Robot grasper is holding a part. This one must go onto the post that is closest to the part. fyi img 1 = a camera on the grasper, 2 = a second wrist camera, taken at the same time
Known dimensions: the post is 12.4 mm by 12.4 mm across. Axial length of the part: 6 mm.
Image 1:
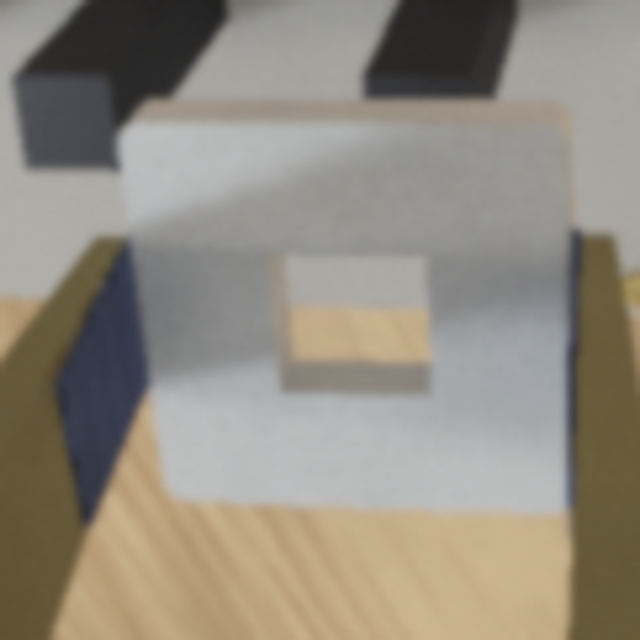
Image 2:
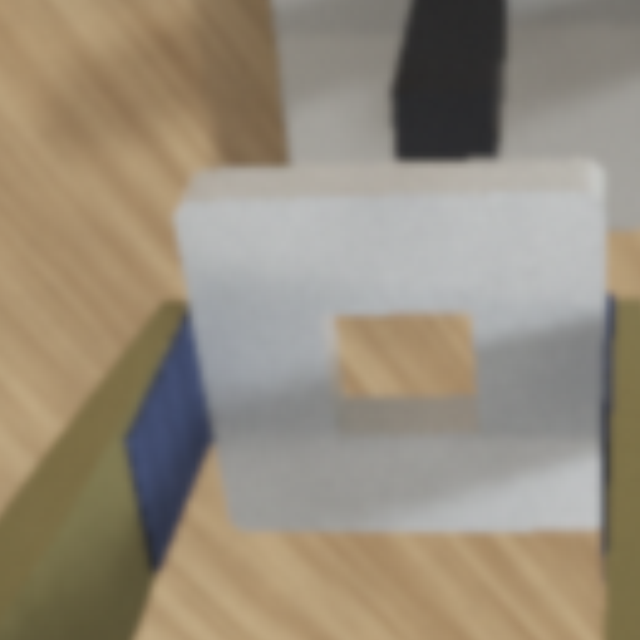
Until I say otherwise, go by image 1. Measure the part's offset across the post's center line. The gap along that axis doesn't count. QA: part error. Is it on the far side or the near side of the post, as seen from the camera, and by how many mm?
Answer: Near side, 2 mm
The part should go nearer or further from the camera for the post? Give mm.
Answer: Further, 2 mm.
